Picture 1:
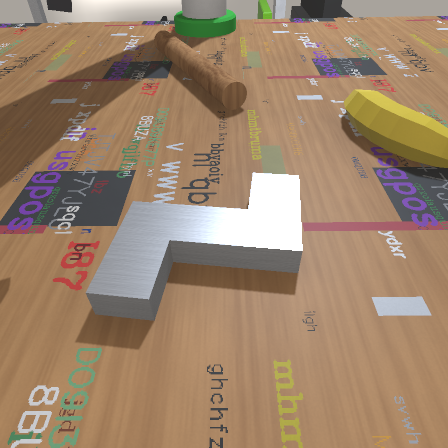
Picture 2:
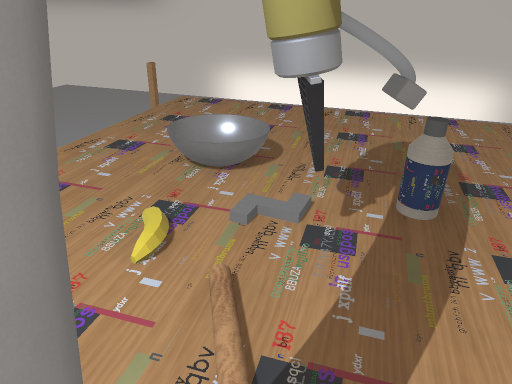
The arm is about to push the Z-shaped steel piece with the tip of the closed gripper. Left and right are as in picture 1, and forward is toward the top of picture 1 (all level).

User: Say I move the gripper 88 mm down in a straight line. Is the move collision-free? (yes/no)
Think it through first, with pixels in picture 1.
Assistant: Path of the gripper's tip: (60, 9) to (105, 169)
Height above the table: 100 mm to 12 mm
Nothing is in the way.
Answer: yes
